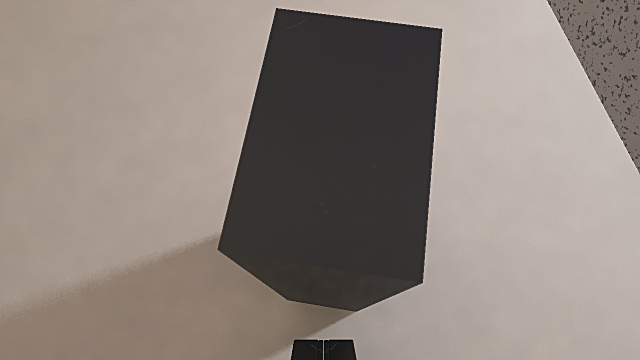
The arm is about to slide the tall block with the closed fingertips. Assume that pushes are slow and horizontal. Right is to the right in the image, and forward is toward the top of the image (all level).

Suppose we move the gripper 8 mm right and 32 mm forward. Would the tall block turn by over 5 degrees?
Yes
